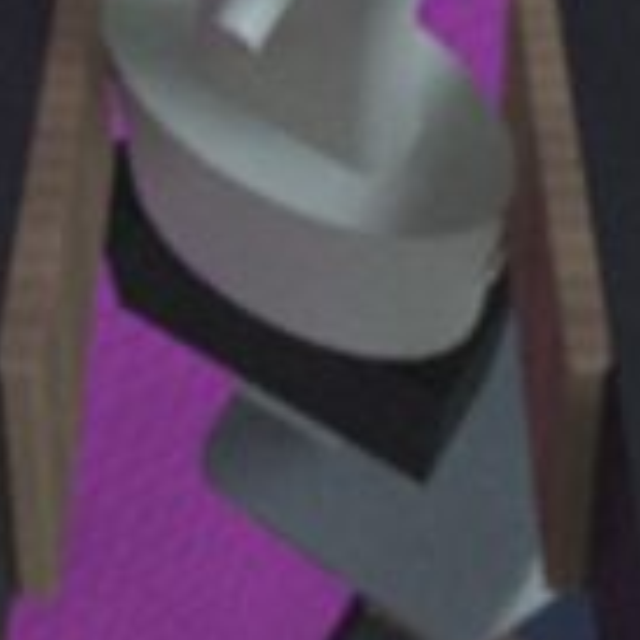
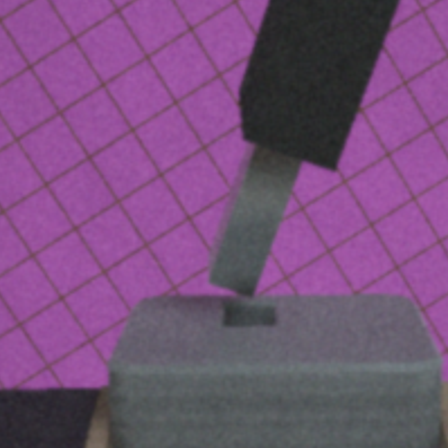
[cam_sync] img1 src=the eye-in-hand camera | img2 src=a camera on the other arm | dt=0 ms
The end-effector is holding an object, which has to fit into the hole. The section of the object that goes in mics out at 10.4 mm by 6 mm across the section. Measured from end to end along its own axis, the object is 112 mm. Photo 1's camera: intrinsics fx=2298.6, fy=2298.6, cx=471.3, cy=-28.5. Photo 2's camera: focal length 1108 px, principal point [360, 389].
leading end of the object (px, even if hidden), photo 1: [304, 393]
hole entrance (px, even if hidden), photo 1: [361, 390]
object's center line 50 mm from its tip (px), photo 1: [305, 233]
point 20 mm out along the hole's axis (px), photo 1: [302, 396]
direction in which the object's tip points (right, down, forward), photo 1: [-0.07, 0.39, 0.92]
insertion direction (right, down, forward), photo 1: [0.19, 0.15, 0.97]
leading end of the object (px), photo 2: [229, 277]
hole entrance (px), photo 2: [249, 313]
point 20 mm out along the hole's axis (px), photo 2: [245, 152]
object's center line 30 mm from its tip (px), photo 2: [310, 49]
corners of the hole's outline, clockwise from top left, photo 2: [224, 302], [275, 302], [275, 325], [221, 325]
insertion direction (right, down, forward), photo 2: [-0.01, 0.94, 0.33]
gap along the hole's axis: 3.8 mm
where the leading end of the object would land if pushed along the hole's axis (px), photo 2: [230, 306]
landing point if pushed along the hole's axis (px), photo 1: [316, 392]
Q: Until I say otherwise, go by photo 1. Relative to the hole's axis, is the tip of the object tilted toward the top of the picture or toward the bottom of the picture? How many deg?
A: down, 14°
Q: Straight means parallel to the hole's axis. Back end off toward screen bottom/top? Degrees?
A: Toward screen top, 14°
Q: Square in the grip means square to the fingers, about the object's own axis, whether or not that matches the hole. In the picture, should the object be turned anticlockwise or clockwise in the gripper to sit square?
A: anticlockwise
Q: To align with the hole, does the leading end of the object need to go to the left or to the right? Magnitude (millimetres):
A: right, 4.3 mm
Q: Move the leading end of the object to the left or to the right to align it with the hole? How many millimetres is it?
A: right, 4.3 mm
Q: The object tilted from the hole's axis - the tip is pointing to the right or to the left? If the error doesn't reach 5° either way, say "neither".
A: left
